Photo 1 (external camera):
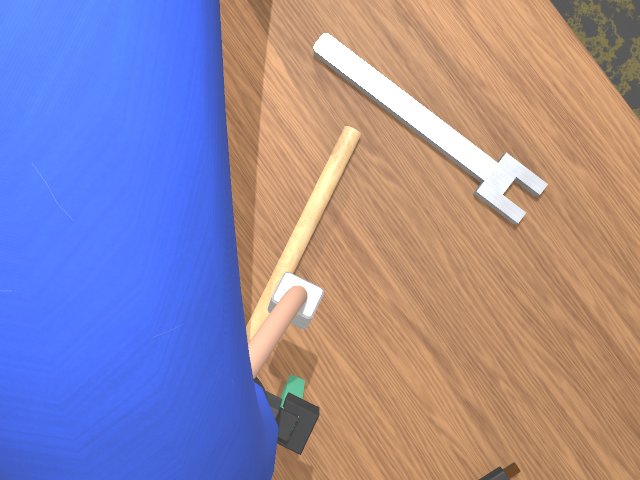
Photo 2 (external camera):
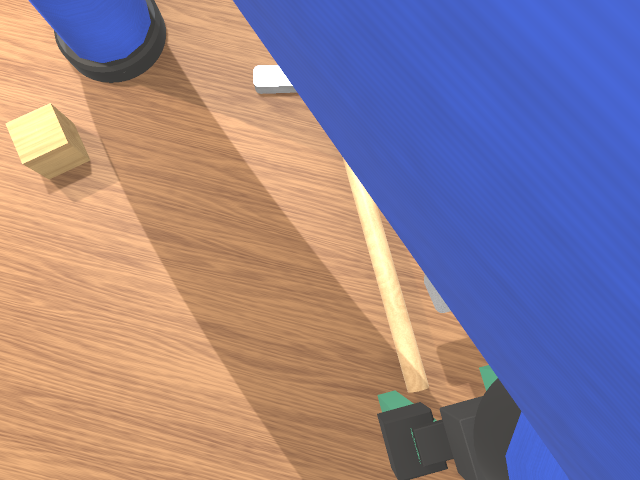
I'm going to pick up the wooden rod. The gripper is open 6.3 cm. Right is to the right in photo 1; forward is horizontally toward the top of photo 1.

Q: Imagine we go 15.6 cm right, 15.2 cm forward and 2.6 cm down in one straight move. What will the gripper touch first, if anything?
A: The wooden rod
